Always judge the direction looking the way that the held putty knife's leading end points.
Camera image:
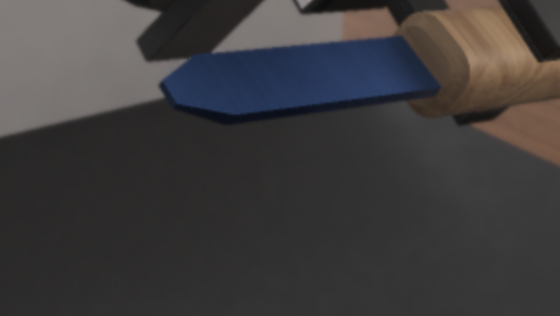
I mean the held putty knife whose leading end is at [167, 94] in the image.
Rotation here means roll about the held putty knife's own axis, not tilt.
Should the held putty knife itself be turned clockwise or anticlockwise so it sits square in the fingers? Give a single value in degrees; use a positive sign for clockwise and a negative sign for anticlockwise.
-8

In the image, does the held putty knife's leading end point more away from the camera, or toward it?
Toward

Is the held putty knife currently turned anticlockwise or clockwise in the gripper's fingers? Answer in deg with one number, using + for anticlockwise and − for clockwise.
-8
